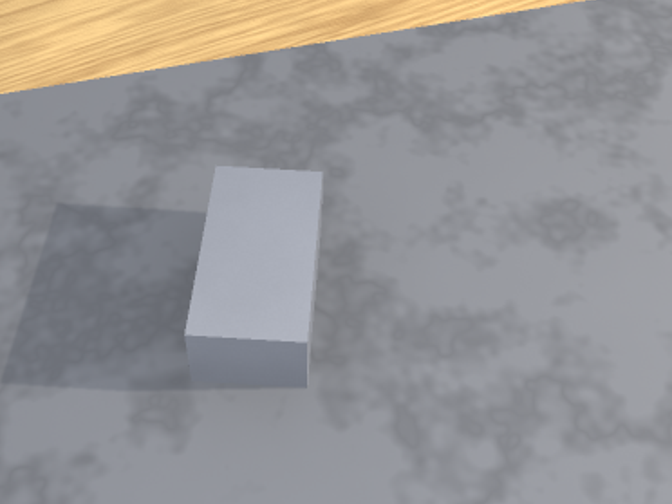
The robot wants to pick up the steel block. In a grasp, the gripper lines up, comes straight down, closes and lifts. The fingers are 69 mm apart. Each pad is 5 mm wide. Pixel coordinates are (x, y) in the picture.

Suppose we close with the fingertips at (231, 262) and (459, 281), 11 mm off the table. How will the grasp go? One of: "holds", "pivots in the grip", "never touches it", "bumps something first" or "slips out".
bumps something first
